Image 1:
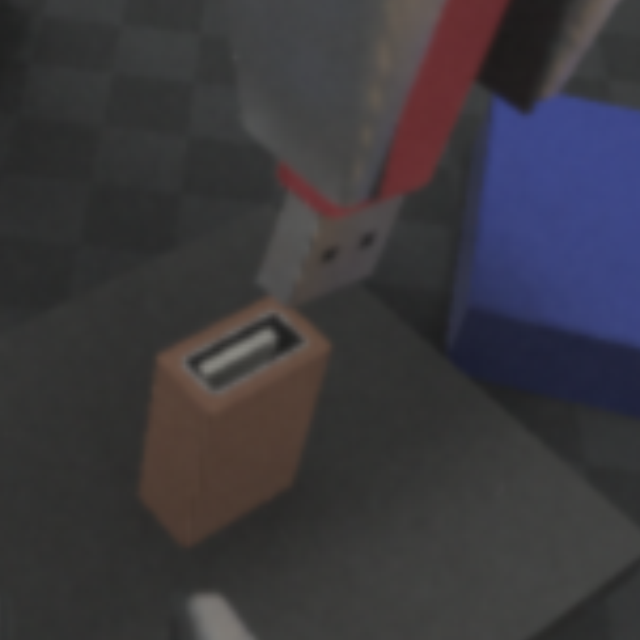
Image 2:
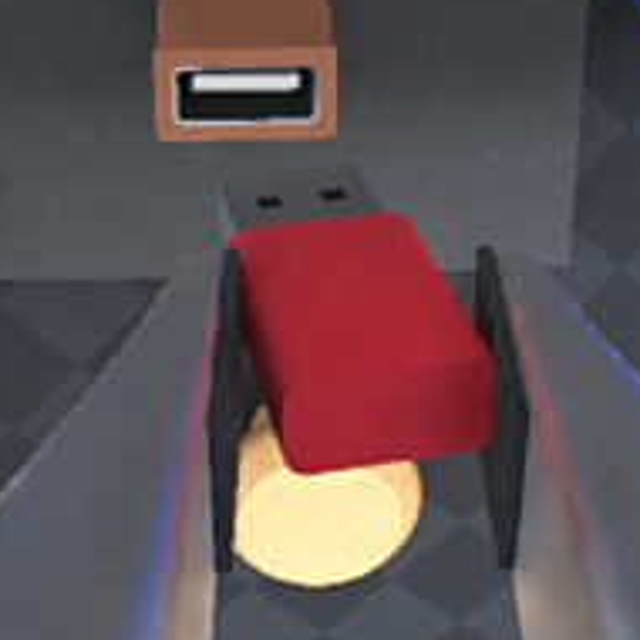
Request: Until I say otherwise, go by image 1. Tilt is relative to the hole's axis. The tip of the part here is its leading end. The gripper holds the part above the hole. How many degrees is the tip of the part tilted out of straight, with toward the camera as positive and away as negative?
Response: +7.7°
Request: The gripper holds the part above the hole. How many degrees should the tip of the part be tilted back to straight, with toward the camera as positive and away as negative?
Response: -7.7°
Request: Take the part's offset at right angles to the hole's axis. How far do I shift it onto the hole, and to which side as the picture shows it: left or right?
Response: 5.0 mm to the left
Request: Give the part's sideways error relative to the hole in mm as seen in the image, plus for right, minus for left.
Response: +5.0 mm
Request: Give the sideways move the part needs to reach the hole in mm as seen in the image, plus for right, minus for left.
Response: -5.0 mm
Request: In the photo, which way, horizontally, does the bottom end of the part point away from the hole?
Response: Left
